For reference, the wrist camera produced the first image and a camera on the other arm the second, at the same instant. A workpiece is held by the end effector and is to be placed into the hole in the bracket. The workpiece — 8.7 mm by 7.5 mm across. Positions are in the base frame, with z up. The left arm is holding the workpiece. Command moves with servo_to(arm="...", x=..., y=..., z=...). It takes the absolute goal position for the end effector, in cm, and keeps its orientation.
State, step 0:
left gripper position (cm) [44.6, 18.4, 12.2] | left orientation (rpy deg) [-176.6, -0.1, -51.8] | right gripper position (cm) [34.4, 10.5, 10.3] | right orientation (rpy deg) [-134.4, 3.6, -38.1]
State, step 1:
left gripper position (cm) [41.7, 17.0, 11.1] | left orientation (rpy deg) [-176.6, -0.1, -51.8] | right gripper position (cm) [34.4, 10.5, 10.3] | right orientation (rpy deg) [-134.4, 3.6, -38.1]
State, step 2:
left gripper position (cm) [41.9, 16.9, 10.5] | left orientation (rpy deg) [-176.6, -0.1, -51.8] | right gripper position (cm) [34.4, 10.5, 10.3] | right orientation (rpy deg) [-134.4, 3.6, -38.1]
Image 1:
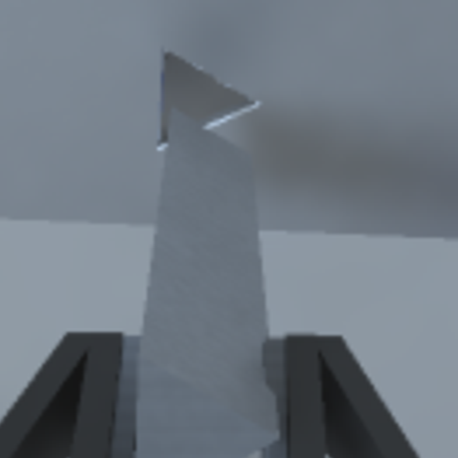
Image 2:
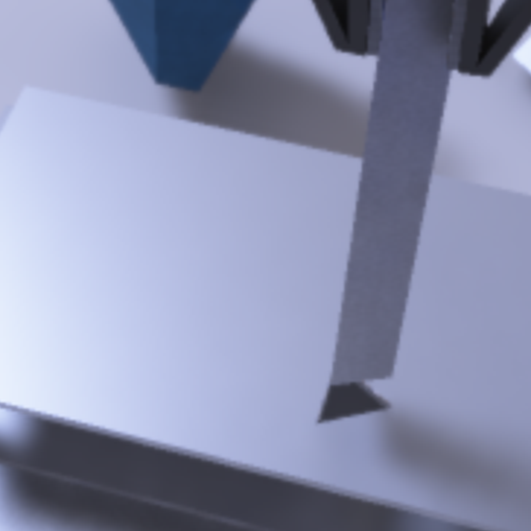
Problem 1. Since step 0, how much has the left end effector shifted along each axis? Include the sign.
[-2.7, -1.5, -1.7]

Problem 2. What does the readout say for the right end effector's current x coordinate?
34.4

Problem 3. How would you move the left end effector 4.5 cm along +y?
servo_to(arm="left", x=41.9, y=21.4, z=10.5)
